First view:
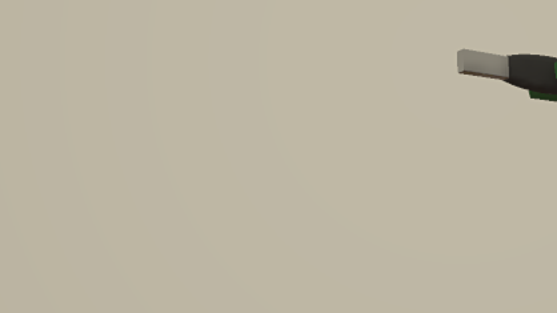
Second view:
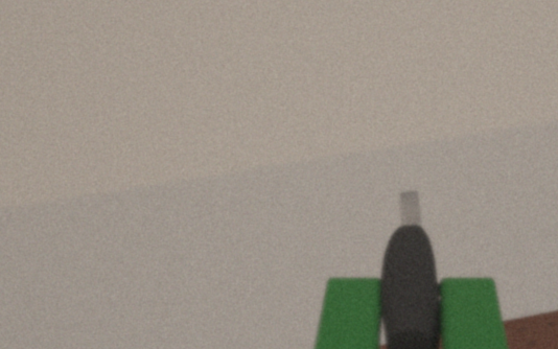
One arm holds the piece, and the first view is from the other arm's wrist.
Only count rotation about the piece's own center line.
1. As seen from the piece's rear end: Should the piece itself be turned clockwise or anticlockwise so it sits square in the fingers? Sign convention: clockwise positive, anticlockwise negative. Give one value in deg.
+6
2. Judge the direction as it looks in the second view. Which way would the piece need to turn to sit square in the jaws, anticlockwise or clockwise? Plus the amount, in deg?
Clockwise, 6°
